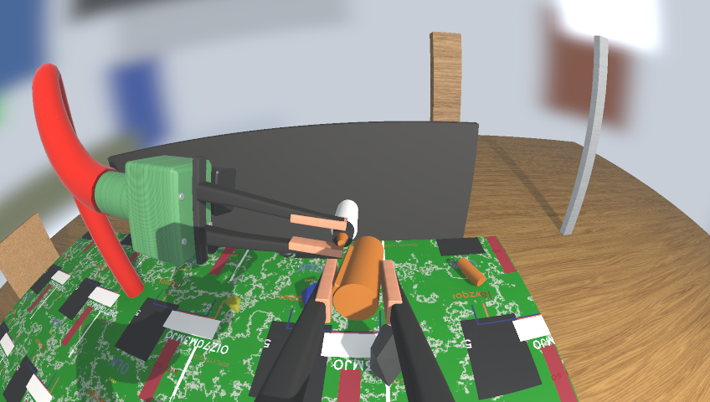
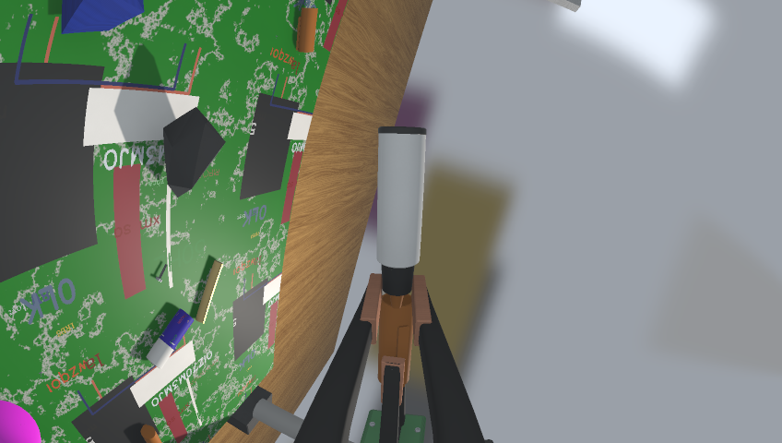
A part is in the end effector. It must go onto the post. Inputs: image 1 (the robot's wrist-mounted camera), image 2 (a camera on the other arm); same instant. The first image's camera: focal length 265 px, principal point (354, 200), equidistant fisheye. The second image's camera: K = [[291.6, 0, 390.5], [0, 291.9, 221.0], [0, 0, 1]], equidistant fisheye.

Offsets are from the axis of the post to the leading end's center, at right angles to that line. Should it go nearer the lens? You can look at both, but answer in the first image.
Yes
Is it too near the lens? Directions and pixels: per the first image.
No
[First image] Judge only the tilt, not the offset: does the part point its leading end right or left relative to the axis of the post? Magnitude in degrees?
6.6° right
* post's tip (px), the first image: (341, 243)
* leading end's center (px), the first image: (368, 250)
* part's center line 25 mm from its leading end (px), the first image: (363, 269)
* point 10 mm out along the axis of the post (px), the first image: (340, 250)
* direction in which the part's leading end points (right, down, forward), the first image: [0.14, -0.23, 0.96]
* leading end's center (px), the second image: (397, 299)
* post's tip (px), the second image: (396, 306)
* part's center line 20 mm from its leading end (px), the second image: (396, 329)
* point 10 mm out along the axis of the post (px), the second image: (395, 322)
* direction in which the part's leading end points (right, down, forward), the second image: [0.04, -0.98, -0.17]
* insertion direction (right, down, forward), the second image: [0.03, -0.96, -0.28]
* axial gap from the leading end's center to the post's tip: 6.3 mm
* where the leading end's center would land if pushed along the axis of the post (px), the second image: (398, 289)
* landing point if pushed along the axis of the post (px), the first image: (367, 246)
